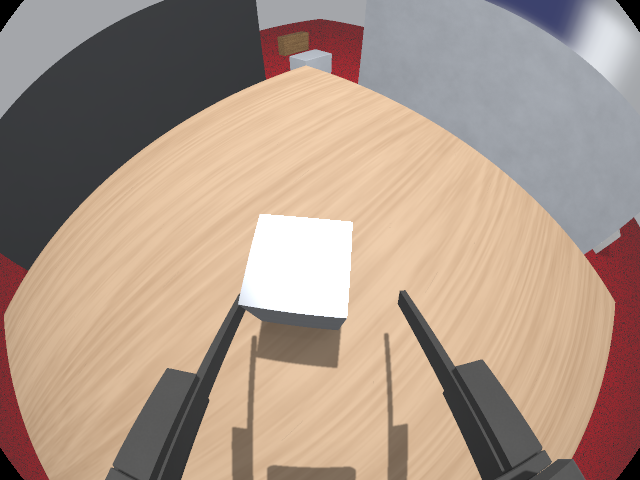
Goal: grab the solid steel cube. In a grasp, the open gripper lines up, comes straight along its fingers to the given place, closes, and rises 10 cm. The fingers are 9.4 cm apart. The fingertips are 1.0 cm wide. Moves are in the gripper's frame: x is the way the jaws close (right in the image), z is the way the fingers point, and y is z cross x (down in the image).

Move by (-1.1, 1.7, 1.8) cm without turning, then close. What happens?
It swings in the fingers, since they grip too far from its center of mass.

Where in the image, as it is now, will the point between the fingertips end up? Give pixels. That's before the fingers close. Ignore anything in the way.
(306, 306)

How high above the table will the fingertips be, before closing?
1.8 cm
